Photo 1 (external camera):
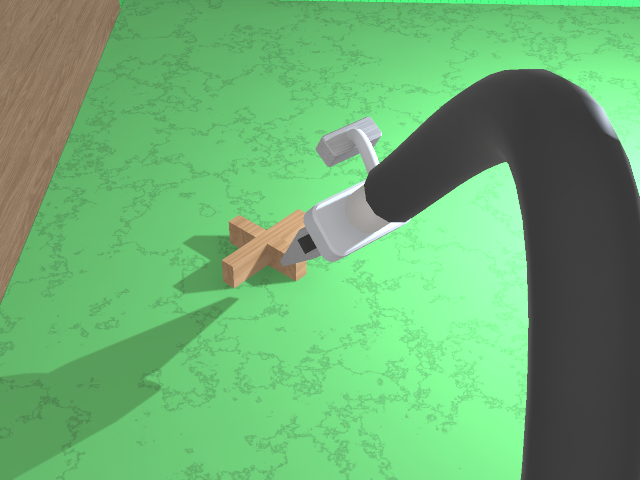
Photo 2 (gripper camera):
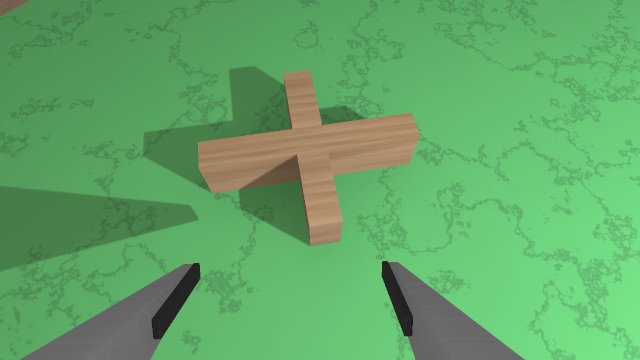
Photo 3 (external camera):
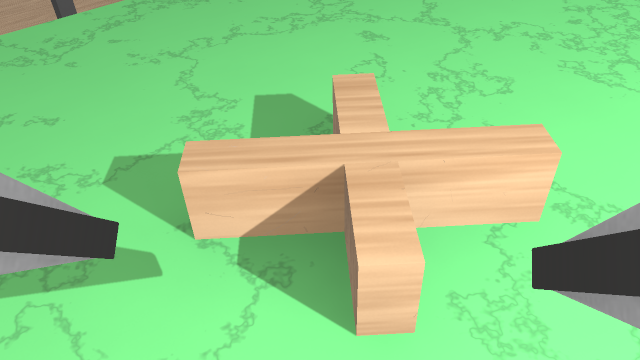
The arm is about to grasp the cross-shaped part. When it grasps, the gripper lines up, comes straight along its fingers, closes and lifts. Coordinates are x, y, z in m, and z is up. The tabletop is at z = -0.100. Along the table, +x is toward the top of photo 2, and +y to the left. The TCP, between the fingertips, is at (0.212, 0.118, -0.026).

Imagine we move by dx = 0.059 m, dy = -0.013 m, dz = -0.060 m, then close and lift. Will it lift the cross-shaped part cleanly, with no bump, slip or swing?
Yes

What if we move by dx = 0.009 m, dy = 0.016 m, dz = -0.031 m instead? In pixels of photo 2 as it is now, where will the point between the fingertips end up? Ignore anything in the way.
(261, 268)

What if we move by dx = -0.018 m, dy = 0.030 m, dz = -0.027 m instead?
(224, 326)

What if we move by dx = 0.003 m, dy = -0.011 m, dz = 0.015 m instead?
(319, 249)

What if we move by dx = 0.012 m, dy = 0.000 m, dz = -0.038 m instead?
(297, 265)

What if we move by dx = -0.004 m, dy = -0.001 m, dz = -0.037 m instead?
(298, 298)

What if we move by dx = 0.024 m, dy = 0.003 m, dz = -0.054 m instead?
(292, 252)

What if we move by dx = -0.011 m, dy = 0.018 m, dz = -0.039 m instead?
(257, 314)

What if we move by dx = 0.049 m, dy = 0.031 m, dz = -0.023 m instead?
(236, 186)
